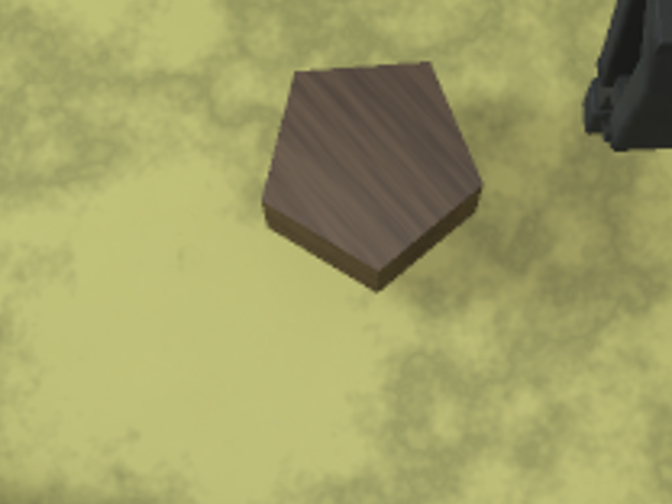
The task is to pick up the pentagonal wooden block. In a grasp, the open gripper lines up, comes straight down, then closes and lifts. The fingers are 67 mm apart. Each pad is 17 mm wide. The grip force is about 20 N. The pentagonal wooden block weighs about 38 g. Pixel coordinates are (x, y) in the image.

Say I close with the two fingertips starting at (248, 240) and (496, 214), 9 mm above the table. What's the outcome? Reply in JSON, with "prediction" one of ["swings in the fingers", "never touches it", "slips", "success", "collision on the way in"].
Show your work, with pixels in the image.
Way in: clear.
The fingers overlap it by 21 mm from their tips.
Width at the pads: 56 mm
Once gripped, the pads press on it head-on.
Weight: about 38 g
Center of mass: (369, 172), 14 mm horizontally from the middle of where it's gripped
The pads can hold that.
Answer: {"prediction": "success"}
